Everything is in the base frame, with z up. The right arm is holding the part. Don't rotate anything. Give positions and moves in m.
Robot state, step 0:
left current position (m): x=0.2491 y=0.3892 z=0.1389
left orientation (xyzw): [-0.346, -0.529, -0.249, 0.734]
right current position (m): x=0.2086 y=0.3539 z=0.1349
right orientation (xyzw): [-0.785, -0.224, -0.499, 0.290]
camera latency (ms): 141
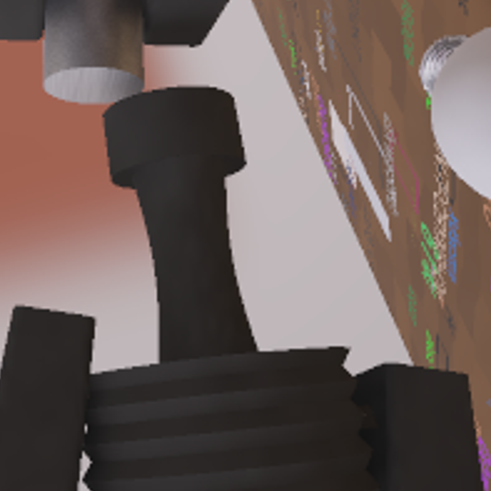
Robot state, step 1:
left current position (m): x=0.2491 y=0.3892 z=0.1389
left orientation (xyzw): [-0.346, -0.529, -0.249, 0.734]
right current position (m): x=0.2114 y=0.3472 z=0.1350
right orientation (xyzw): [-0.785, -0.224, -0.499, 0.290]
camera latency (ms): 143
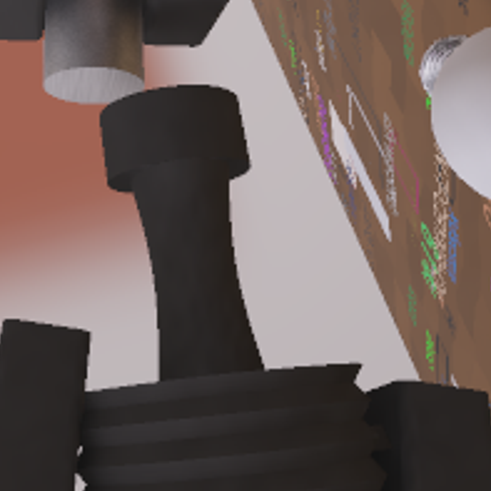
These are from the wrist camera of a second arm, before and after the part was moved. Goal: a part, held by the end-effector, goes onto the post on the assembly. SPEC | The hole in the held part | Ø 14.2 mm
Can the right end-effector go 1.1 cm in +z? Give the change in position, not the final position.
x=0.0000 y=0.0000 z=0.0110
